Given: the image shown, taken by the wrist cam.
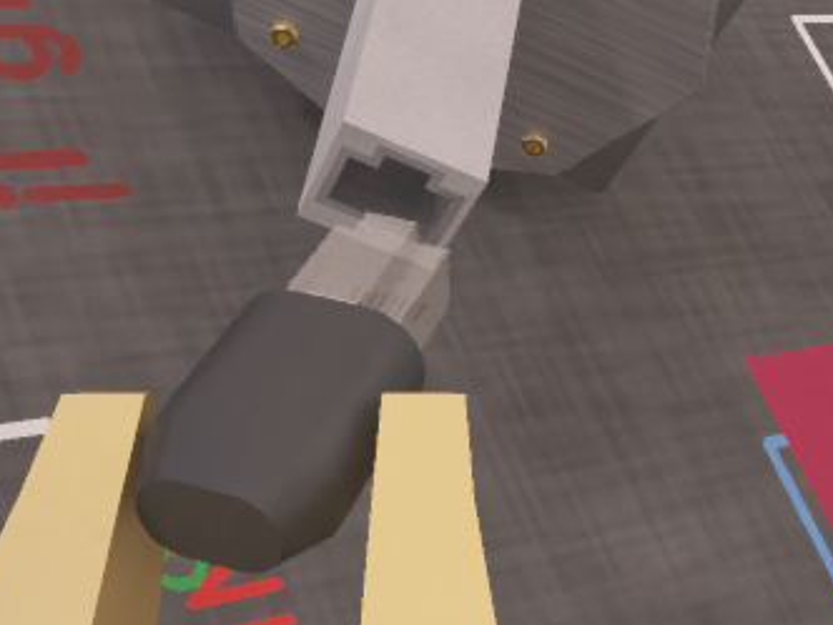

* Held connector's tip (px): (393, 264)
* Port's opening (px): (389, 198)
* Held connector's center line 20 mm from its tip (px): (311, 380)
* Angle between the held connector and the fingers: 24°
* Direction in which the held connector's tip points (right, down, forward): [0.29, -0.61, 0.74]
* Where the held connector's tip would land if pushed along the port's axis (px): (420, 146)
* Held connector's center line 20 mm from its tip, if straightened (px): (357, 427)

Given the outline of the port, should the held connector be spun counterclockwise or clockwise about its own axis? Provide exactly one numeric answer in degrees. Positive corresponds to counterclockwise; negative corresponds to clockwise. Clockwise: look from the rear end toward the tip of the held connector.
-25

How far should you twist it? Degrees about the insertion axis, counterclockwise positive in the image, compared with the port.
-25

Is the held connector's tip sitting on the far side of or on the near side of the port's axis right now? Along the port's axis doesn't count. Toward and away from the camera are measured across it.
Near side

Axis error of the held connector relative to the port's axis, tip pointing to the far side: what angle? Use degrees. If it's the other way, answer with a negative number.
12

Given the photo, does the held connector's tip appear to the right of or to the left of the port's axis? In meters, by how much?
0.0019 m right

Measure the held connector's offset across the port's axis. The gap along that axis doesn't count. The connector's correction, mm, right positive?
-1.9 mm

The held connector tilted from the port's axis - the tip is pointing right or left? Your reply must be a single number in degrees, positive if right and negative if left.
14
